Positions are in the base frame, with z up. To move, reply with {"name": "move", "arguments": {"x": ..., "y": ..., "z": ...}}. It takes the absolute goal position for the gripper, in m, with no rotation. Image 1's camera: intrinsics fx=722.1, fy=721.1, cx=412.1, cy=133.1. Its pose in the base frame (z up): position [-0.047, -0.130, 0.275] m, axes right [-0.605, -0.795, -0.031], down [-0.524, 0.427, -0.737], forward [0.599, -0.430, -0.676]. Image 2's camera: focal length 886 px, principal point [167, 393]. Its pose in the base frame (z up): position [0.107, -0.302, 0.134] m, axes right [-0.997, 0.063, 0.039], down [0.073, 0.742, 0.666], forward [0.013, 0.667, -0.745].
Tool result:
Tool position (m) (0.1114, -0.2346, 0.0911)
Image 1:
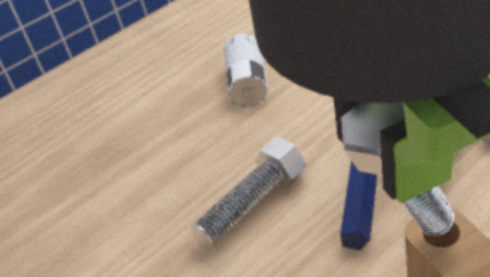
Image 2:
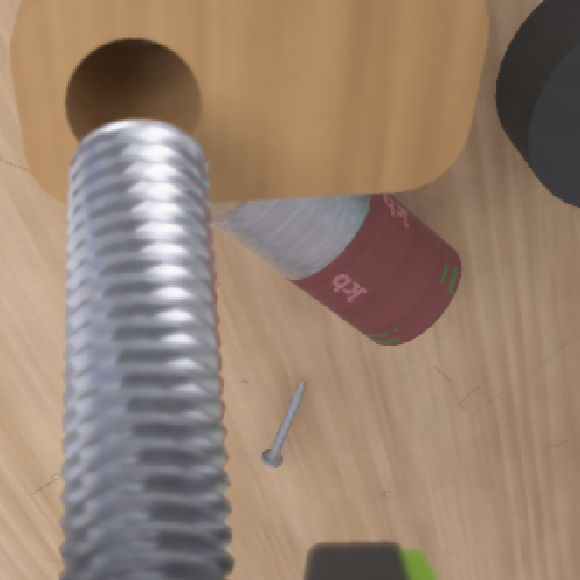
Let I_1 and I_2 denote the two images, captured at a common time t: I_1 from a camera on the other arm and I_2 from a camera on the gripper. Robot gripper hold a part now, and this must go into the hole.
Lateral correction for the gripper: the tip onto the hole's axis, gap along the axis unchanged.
{"name": "move", "arguments": {"x": 0.1117, "y": -0.2371, "z": 0.0911}}

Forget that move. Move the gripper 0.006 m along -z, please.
{"name": "move", "arguments": {"x": 0.1114, "y": -0.2346, "z": 0.0851}}
